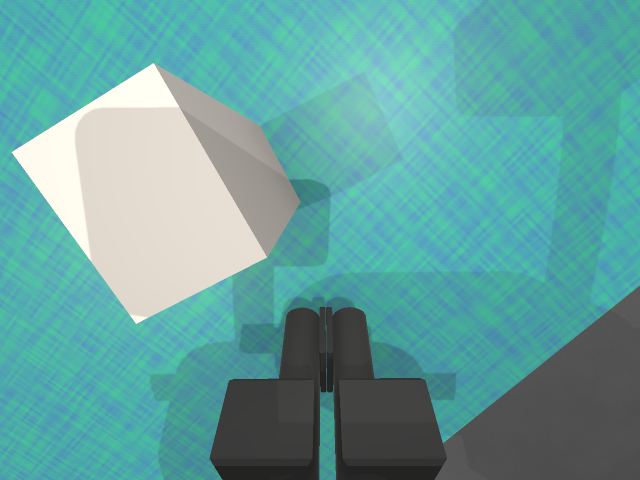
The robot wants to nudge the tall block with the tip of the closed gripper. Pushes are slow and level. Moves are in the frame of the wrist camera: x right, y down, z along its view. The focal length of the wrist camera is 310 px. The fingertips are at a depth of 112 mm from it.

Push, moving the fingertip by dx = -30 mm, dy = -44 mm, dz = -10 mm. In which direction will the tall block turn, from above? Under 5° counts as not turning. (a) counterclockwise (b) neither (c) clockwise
c

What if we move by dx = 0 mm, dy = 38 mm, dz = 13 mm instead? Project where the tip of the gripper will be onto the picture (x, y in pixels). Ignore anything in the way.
(325, 413)

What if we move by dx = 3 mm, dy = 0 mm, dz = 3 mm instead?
(332, 326)

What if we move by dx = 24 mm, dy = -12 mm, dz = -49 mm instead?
(446, 339)
